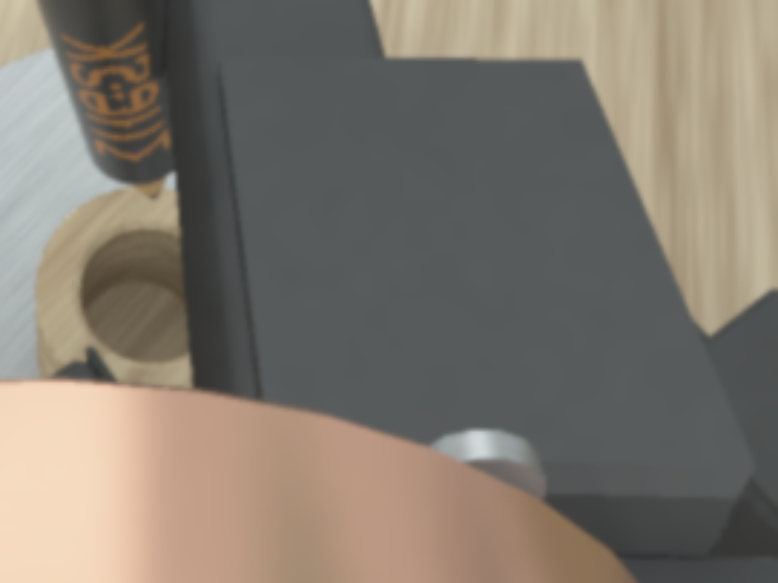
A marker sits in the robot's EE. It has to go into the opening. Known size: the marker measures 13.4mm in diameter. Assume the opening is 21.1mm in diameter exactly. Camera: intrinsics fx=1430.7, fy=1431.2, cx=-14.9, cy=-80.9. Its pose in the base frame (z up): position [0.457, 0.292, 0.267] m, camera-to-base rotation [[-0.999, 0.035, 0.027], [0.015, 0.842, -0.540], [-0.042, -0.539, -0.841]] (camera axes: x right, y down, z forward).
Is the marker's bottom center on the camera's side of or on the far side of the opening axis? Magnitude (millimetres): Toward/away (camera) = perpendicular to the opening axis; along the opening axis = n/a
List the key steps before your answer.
Bottom at [153, 195], opening at [148, 292]
Gap along the axis ≈ 25.7 mm
Pushed straight in, it lands at [144, 257]
Its miss has a component of 33.1 px away from the camera
Scale that way ≈ 6.31 px/mm
Offset = 33.1 / 6.31 = 5.2 mm
Answer: far side, 5.2 mm
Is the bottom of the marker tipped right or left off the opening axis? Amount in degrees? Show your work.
Bottom at [153, 195]
50 mm back along its center line: [107, 21]
If it were straight, that would be at [179, 24]
The difference has a component of 72.2 px left
At about 9.1 px/mm, that's 72.2 / 9.1 = 7.9 mm
Its tail end leans asin(7.9 / 50) = 9° that way, so its bottom points right
Answer: right, 9°
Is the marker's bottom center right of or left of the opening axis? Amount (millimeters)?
left, 1.5 mm
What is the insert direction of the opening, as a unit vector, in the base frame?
[0.00, 0.00, -1.00]
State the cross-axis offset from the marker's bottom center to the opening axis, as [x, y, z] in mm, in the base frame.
[-0.2, 5.5, 0.0]
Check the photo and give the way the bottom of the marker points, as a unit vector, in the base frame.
[-0.16, 0.02, -0.99]
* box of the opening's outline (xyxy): [79, 226, 217, 361]
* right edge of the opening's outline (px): [217, 306]
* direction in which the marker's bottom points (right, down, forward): [0.20, 0.54, 0.82]
